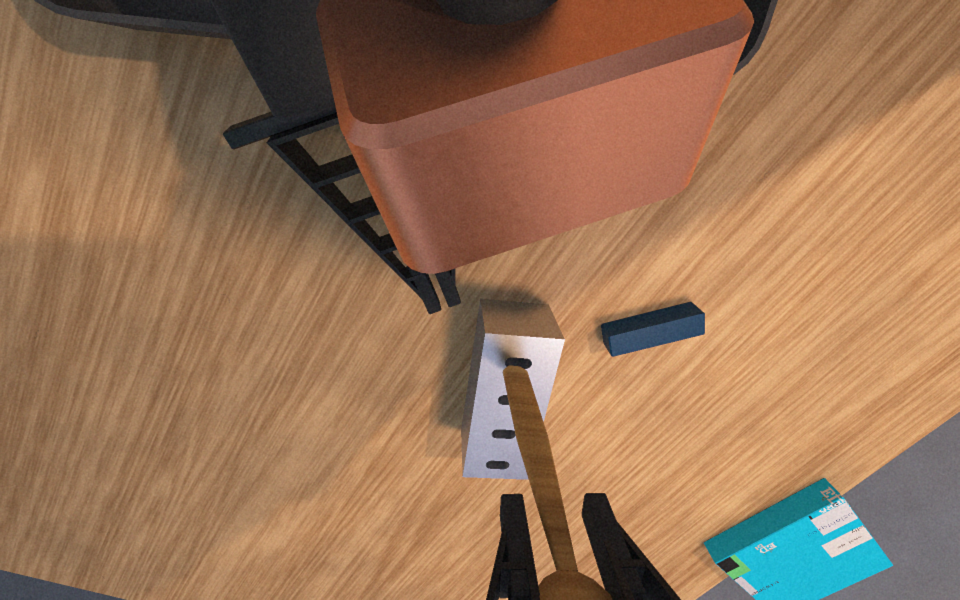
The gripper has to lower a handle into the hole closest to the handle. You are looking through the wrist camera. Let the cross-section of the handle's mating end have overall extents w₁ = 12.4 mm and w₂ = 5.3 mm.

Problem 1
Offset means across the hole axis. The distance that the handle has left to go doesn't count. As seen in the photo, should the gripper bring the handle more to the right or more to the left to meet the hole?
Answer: It should bring it more to the right.
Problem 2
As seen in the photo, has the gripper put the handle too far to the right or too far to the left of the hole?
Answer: It has put it too far to the left.
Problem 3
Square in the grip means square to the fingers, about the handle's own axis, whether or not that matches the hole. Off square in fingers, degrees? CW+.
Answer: +8°
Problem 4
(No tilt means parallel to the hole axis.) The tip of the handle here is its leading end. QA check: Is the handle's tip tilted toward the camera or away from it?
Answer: The tip is tilted 6° away from the camera.
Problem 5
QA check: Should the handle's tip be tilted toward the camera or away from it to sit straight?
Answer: The tip should be tilted 6° toward the camera.
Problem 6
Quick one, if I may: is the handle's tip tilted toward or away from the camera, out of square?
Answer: Away
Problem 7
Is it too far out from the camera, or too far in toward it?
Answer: Too far out from the camera, 2.0 mm.
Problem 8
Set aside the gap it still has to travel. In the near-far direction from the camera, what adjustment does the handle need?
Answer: Move it nearer the camera.
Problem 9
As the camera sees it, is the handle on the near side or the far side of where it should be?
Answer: the far side
